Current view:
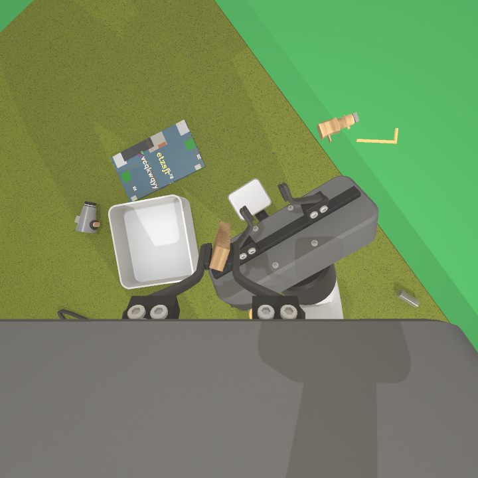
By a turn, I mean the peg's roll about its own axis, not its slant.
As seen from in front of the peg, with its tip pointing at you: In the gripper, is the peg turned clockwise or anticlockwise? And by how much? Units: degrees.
anticlockwise, 19°

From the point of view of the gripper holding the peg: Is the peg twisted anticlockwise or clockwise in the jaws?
clockwise
